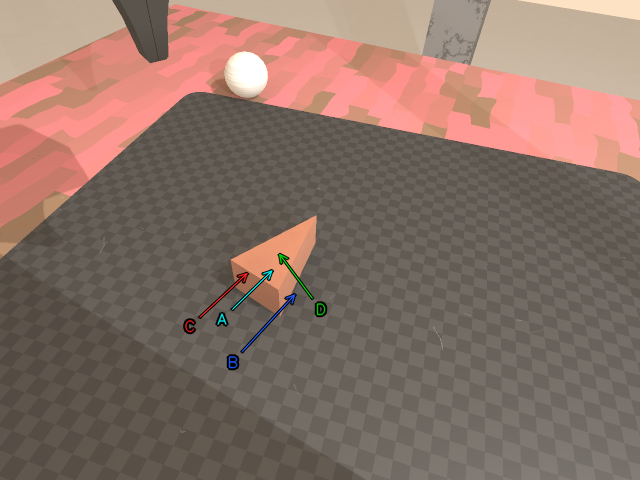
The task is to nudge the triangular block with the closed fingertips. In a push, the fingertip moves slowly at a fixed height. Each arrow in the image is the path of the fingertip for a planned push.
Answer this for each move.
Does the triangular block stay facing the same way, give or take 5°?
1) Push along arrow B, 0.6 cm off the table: No.
